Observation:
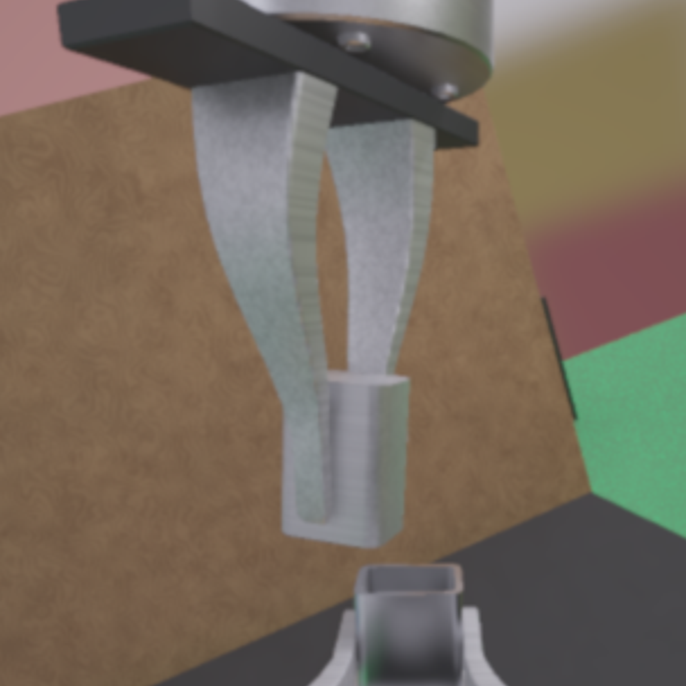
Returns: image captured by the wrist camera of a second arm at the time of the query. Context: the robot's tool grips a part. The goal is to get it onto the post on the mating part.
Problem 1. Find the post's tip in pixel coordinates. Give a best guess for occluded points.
(409, 578)
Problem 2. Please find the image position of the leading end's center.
(343, 529)
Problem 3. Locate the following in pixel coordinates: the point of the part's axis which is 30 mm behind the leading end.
(347, 393)
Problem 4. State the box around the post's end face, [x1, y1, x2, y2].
[352, 564, 462, 595]
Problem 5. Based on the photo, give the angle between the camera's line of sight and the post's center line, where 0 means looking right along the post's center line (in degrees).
67°
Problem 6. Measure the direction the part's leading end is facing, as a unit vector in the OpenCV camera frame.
[-0.06, 0.97, 0.22]
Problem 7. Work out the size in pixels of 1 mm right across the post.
5.4
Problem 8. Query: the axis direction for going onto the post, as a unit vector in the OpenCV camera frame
[0.01, 0.97, 0.24]
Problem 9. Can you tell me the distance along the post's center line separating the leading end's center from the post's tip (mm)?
1 mm
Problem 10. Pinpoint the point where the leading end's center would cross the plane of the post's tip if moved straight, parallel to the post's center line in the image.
(343, 534)
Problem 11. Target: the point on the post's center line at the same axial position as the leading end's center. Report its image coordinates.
(409, 573)
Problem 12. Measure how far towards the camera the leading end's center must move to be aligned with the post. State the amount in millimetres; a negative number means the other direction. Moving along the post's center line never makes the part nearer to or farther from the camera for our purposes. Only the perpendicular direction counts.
26
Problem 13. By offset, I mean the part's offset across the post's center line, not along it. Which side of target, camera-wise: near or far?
Far.
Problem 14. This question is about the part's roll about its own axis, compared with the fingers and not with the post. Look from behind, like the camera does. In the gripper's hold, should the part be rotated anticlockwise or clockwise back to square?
It should be rotated clockwise by 8 degrees.
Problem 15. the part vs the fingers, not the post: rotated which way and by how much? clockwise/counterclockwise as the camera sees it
counterclockwise, 8°
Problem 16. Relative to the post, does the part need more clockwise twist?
No.
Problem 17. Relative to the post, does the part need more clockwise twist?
No.
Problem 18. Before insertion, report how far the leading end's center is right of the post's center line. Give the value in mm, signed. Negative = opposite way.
-13
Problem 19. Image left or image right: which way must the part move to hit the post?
Image right
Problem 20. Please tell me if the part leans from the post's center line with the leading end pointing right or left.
left
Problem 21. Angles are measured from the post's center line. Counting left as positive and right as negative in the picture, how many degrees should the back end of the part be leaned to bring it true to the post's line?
4°
